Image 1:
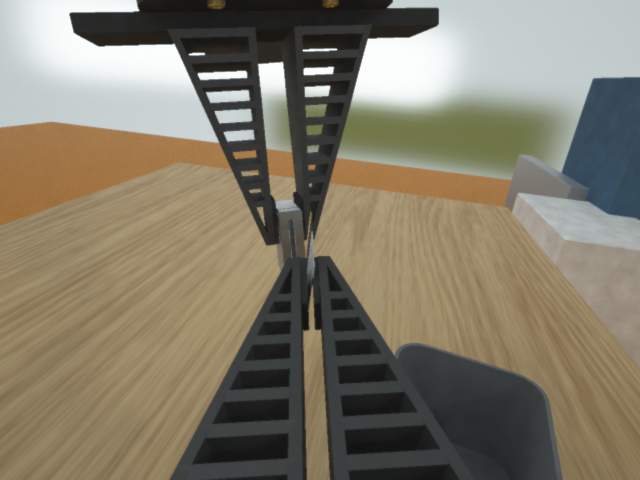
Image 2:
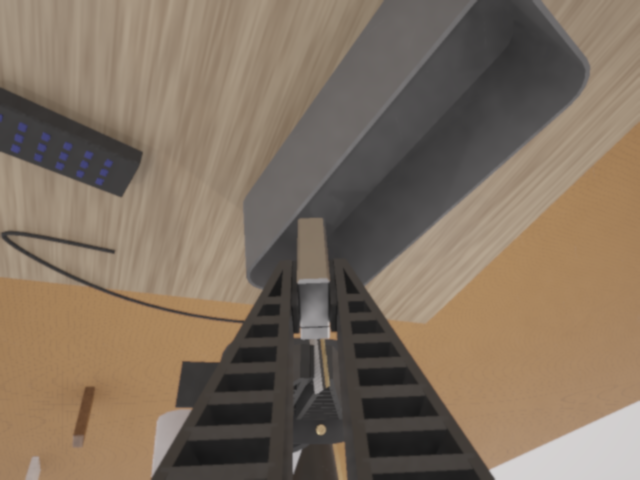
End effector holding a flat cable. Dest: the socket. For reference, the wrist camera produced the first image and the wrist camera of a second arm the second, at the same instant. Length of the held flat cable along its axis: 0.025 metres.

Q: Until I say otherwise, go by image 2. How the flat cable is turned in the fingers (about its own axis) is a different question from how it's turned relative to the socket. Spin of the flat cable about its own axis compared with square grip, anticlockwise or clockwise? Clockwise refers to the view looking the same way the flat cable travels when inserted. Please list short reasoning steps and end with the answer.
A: Across its leading end, its midline runs from [321, 322] to [328, 384]
Square in the fingers, that would run from [325, 322] to [325, 384]
So it's rolled about 7° clockwise
So: clockwise

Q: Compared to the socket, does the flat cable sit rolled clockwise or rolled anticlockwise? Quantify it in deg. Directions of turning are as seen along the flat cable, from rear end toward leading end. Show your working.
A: Across its leading end, its midline runs from [321, 322] to [328, 384]
Matched to the socket, that would run from [325, 322] to [325, 384]
So it's rolled about 7° clockwise
So: clockwise, 7°

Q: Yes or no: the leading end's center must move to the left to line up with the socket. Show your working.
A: Leading end at [325, 352], socket at [314, 302]
Gap along the axis ≈ 15.6 mm
Pushed straight in, it lands at [325, 321]
Its miss has a component of 10.5 px to the right
Scale that way ≈ 3.12 px/mm
Offset = 10.5 / 3.12 = 3.4 mm
So: yes

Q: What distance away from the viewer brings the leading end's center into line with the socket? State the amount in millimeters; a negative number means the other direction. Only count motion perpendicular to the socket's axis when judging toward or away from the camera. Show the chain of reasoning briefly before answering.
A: Image 2: leading end at [325, 352], socket at [314, 302]
Image 1: leading end at [308, 236], socket at [293, 248]
Let g be the gap along the axis, d the offset away from image 2's camera, and s the offset to the right in image 2
s ≈ 3.4 mm
In image 2 it looks 16.8 mm out along the axis: 0.68 g - 0.73 d + 0.01 s = 16.8
In image 1 it looks -1.1 mm out along the axis: 0.32 g + 0.88 d + 0.35 s = -1.1
Solving: g = 15.7 mm, d = -8.3 mm
So: 8.3

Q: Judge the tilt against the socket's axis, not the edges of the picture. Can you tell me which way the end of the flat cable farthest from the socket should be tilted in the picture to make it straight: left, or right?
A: Right

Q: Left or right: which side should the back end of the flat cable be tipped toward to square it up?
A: Right

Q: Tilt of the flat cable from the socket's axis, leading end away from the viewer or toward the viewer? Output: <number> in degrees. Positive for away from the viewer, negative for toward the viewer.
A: -25

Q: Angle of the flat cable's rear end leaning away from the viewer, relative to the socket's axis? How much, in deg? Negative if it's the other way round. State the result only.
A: 25

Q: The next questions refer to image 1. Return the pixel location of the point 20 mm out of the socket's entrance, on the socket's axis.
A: [303, 265]

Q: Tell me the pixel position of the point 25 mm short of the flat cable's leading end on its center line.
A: [310, 292]

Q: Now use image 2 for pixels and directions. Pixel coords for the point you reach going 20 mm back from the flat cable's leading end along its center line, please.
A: [314, 362]

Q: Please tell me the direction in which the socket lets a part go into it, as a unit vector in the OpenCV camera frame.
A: [-0.01, -0.79, -0.62]

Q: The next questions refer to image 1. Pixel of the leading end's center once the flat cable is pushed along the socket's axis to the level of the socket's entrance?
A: [300, 226]
